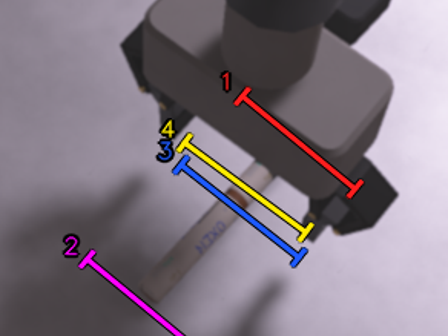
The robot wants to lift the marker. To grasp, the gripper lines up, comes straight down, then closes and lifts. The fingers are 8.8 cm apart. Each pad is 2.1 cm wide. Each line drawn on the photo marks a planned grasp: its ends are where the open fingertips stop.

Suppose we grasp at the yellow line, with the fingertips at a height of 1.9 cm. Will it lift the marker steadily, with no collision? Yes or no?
No
